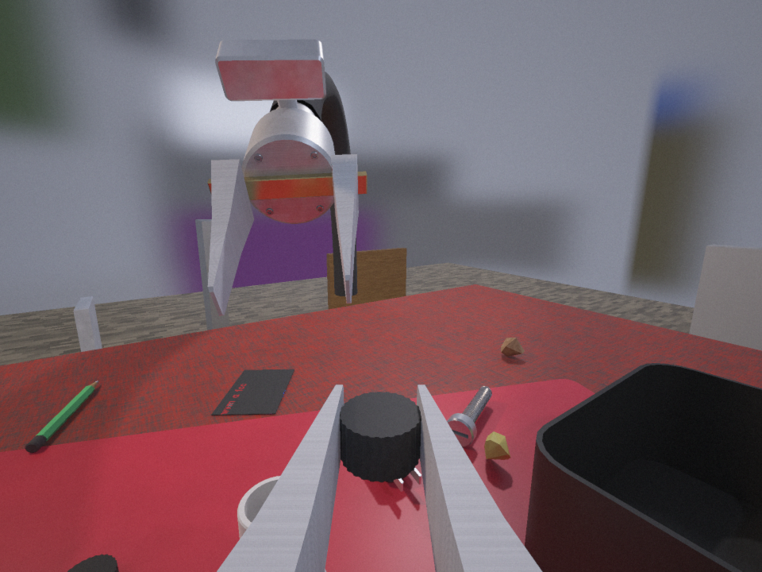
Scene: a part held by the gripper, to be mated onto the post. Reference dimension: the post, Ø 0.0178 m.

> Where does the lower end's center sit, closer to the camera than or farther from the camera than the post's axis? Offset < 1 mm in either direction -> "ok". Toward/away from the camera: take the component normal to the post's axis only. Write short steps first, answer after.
Lower end at (380, 452), post at (275, 501)
Gap along the axis ≈ 1.8 mm
Pushed straight on, it lands at (380, 458)
Its miss has a component of 31.0 px farther from the camera
Scale that way ≈ 2.73 px/mm
Offset = 31.0 / 2.73 = 11.4 mm
So: farther
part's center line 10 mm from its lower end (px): (380, 421)
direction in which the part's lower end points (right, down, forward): [0.00, 0.97, 0.22]
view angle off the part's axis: 53 degrees
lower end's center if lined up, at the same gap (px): (275, 494)
